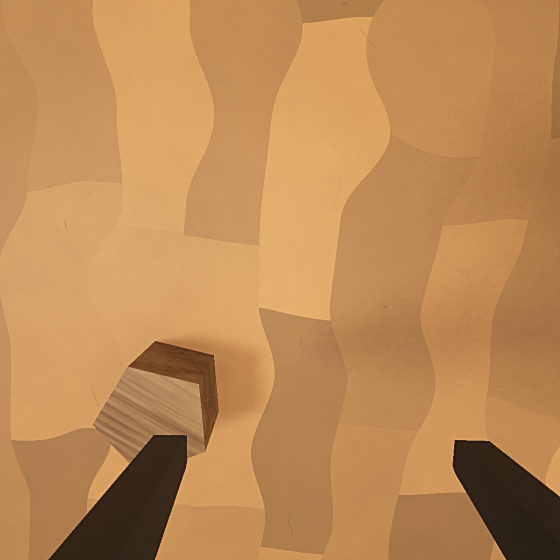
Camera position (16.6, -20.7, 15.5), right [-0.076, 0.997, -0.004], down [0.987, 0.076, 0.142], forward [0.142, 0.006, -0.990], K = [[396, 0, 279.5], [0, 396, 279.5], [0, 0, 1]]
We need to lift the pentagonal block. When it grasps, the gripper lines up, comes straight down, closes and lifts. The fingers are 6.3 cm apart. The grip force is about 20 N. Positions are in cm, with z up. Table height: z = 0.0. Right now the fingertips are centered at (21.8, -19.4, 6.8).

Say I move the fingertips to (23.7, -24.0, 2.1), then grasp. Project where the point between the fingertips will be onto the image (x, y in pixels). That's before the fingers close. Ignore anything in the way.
(176, 416)

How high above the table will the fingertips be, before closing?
2.1 cm

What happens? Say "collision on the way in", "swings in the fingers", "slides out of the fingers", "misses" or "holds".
holds
